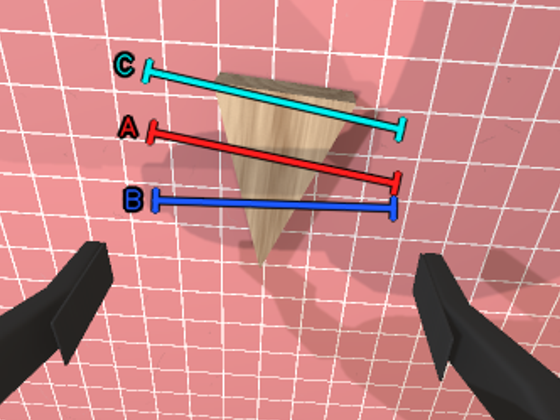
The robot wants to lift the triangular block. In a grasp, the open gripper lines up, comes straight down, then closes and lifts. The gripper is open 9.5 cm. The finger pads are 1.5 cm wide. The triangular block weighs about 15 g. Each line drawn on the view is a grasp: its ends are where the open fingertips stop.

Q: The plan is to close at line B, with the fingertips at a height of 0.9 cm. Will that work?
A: Yes
